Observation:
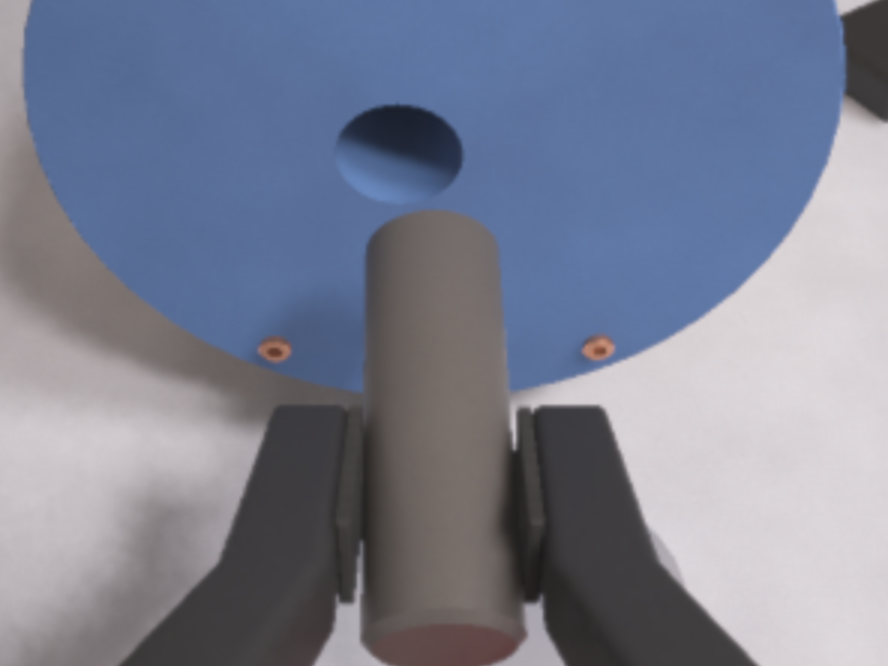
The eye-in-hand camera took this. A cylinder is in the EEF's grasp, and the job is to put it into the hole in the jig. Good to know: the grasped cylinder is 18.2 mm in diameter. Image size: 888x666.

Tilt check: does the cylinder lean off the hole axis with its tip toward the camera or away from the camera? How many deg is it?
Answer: 4 degrees toward
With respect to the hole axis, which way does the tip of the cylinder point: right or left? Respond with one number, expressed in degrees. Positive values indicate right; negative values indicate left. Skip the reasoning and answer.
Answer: -1
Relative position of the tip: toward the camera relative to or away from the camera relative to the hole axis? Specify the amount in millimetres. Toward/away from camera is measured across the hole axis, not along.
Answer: 4.8 mm toward
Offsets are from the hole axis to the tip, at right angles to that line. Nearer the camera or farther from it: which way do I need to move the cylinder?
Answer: Farther from it.
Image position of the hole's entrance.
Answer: (399, 156)
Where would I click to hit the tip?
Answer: (432, 248)
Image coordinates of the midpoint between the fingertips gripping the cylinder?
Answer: (439, 444)
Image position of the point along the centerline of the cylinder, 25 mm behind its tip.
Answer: (436, 403)
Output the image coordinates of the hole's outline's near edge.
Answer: (399, 104)
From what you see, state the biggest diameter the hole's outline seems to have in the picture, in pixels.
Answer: 128
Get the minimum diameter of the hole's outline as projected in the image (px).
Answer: 98
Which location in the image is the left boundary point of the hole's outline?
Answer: (335, 154)
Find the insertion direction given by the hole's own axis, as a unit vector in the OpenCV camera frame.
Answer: [-0.02, -0.79, 0.61]
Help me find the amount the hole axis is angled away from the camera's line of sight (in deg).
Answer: 41
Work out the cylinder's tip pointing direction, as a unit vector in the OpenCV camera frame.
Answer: [-0.04, -0.84, 0.55]
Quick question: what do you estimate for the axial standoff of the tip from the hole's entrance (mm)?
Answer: 24.3
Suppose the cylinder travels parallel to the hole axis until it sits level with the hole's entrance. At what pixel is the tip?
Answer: (431, 132)
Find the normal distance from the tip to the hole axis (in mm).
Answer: 6.8
